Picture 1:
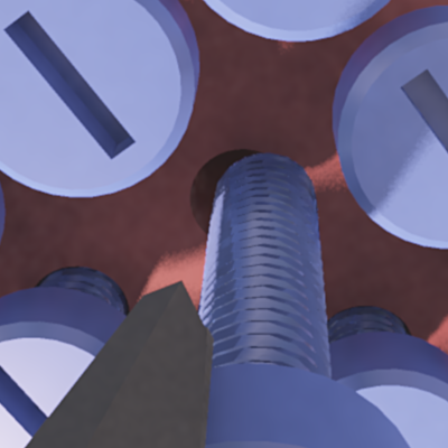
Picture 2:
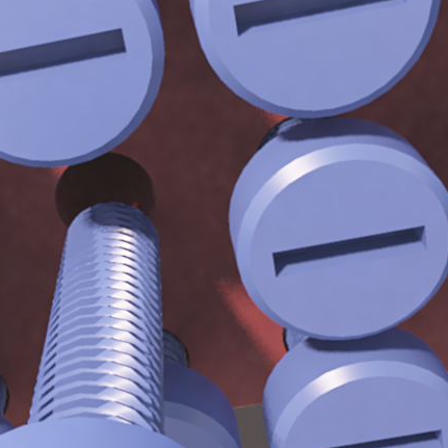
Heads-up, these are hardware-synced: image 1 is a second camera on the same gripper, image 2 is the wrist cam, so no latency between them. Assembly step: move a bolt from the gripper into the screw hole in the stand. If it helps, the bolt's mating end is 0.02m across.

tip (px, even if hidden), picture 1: (266, 198)
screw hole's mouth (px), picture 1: (242, 199)
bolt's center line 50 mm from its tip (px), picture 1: (261, 336)
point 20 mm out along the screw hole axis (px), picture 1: (241, 239)
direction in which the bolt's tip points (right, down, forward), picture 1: [0.02, -0.34, 0.94]
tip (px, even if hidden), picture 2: (112, 244)
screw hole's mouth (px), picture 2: (105, 198)
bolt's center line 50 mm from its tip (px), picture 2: (100, 379)
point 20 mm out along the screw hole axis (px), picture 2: (103, 241)
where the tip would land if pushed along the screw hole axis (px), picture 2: (113, 223)
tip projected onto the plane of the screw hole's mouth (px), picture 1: (265, 180)

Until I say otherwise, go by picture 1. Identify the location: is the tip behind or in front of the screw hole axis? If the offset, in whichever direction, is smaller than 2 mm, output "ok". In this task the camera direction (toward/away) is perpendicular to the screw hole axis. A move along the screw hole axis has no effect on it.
in front

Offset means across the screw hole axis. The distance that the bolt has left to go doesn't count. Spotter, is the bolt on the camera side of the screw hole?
Yes

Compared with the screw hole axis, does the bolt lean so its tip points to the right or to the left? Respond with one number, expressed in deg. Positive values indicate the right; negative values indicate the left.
1

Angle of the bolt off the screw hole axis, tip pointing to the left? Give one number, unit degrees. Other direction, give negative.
-1

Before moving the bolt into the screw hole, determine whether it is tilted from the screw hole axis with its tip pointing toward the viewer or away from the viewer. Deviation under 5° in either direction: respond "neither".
neither

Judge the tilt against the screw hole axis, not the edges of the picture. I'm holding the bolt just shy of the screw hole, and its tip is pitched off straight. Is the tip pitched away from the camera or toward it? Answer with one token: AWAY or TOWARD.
TOWARD

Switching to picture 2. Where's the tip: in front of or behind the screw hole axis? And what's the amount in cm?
behind, 0.6 cm

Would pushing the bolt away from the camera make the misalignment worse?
Yes
